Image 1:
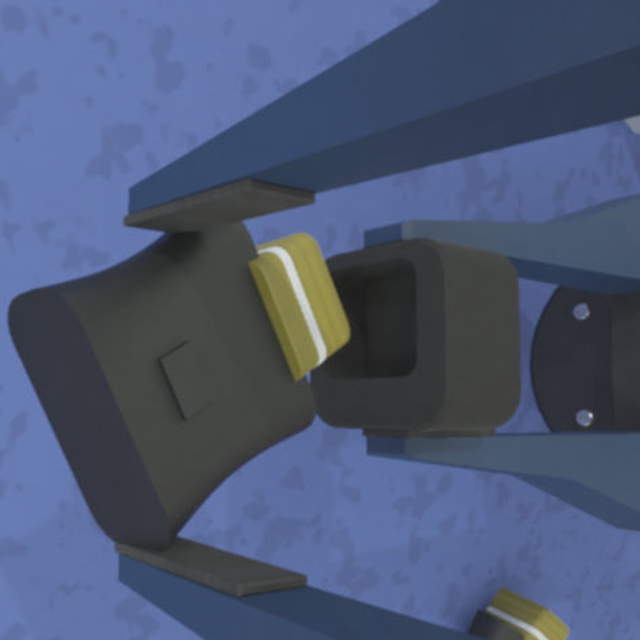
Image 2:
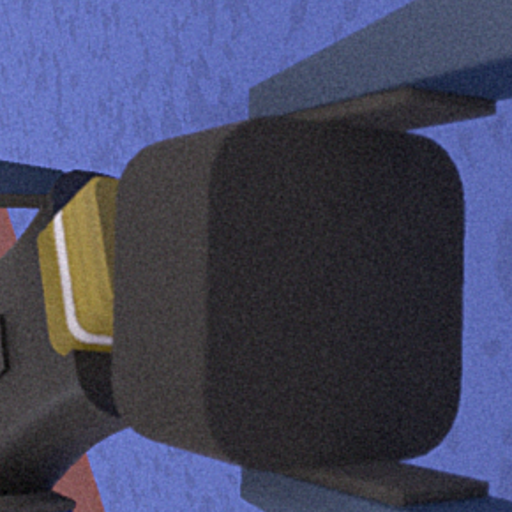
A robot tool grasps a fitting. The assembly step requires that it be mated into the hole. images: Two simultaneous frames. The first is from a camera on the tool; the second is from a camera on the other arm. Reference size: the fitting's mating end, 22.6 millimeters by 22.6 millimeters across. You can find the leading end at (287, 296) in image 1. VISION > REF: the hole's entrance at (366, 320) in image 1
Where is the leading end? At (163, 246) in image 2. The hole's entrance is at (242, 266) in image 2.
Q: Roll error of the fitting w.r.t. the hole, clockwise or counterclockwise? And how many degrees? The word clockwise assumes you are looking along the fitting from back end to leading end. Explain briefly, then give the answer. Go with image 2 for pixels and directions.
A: Across its leading end, its midline runs from (152, 185) to (175, 310)
Matched to the hole, that would run from (148, 185) to (179, 310)
So it's rolled about 4° counterclockwise
Final answer: 4 deg counterclockwise
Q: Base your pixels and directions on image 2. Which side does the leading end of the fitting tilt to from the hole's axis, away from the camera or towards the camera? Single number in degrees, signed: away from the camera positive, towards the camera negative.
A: 10
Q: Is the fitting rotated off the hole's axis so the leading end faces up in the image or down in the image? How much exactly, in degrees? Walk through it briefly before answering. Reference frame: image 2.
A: Leading end at (163, 246)
50 mm back along its center line: (19, 372)
If it were straight, that would be at (41, 253)
The difference has a component of 115.8 px down in the image
At about 5.28 px/mm, that's 115.8 / 5.28 = 21.9 mm
Its back end leans asin(21.9 / 50) = 26° that way, so its leading end points up in the image
Final answer: 26 deg up
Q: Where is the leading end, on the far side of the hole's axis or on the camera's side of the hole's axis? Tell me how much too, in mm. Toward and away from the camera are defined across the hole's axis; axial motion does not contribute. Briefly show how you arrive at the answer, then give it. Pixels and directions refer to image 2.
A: Image 2: leading end at (163, 246), hole at (242, 266)
Image 1: leading end at (287, 296), hole at (366, 320)
Let g be the gap along the axis, d the offset away from image 2's camera, and s the offset downward in image 2
s ≈ -3.3 mm
In image 2 it looks 11.9 mm out along the axis: 0.54 g - 0.84 d - 0.02 s = 11.9
In image 1 it looks 15.1 mm out along the axis: 0.64 g + 0.76 d - 0.08 s = 15.1
Solving: g = 22.6 mm, d = 0.5 mm
Final answer: 0.5 mm to the far side
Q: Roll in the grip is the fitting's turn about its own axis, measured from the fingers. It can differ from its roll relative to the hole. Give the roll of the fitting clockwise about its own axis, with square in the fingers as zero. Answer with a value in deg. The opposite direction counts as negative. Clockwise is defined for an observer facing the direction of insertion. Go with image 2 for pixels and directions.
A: -8
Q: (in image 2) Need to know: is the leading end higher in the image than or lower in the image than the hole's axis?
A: Higher
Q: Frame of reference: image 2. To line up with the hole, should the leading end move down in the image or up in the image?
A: Down
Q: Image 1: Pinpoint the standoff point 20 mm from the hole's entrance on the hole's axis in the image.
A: (298, 314)
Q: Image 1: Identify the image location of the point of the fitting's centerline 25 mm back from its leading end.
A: (208, 347)
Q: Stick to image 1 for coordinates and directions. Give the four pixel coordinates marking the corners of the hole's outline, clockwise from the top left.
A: (322, 272), (415, 254), (417, 376), (323, 379)
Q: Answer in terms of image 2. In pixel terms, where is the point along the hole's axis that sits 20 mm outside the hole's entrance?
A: (170, 267)
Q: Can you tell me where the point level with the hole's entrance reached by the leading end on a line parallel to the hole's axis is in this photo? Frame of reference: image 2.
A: (244, 241)
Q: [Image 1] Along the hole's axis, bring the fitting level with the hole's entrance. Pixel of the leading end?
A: (365, 305)
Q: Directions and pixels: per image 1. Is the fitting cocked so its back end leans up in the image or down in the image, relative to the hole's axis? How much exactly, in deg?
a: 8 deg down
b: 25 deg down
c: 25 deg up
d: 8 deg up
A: b
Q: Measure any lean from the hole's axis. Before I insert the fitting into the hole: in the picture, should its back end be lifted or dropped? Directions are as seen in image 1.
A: Lifted
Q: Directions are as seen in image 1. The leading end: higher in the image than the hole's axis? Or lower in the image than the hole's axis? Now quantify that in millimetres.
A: 3.2 mm higher
